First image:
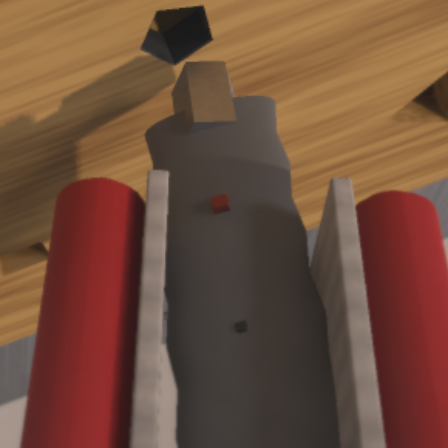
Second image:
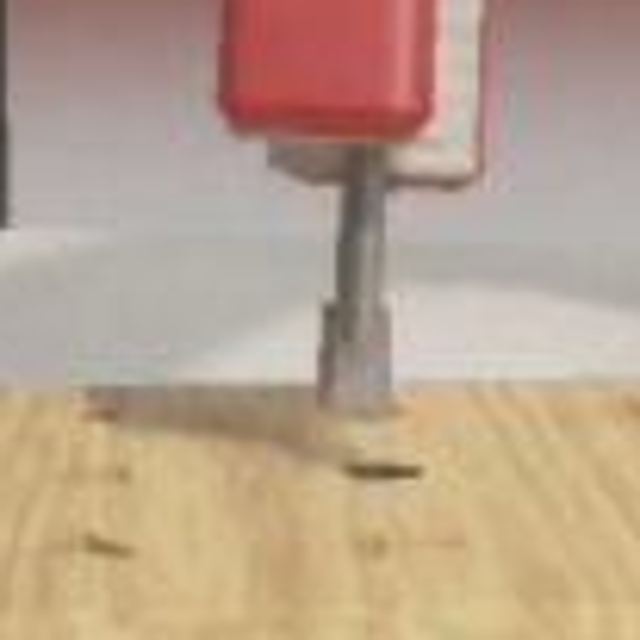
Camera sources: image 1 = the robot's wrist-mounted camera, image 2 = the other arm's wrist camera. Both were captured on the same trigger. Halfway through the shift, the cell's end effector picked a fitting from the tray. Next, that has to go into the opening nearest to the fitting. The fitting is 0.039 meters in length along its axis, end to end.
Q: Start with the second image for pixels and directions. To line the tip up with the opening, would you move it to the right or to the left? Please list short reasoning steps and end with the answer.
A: Tip at (353, 413), opening at (383, 471)
Gap along the axis ≈ 4.5 mm
Pushed straight in, it lands at (355, 473)
Its miss has a component of 28.3 px to the left
Scale that way ≈ 13.0 px/mm
Offset = 28.3 / 13.0 = 2.2 mm
=> right
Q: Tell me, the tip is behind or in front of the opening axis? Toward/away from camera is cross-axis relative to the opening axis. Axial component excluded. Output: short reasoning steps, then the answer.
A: The second image: tip at (353, 413), opening at (383, 471)
The first image: tip at (202, 81), opening at (177, 34)
Let g be the gap along the axis, d the offset away from the second image's camera, and s the offset to the right in the second image
s ≈ -2.2 mm
In the second image it looks 4.3 mm out along the axis: 0.98 g + 0.2 d = 4.3
In the first image it looks 0.4 mm across the axis (right is positive): -0.99 d + 0.14 s = 0.4
Solving: g = 4.5 mm, d = -0.7 mm
=> in front
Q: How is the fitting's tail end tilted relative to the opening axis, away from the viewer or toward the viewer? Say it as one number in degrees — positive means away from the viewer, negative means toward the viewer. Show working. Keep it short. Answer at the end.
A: If it were straight, the fitting would be seen about 80° from end-on
It's seen about 90° from end-on
Its tail end leans 90 - 80 = 10° away from the viewer, so its tip points toward the viewer
=> 10
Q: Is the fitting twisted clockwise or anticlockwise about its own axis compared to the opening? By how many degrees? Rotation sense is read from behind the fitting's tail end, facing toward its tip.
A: 2° anticlockwise
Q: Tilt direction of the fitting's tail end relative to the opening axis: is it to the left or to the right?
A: right
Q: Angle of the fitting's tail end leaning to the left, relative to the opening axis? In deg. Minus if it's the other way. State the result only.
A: -5
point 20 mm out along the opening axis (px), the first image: (247, 195)
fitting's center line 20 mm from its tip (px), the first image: (231, 250)
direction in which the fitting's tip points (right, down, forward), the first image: [-0.09, -0.76, 0.65]
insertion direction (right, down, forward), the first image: [-0.27, -0.76, 0.58]
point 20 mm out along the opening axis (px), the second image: (372, 204)
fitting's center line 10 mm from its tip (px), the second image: (358, 278)
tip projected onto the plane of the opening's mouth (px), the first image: (188, 49)
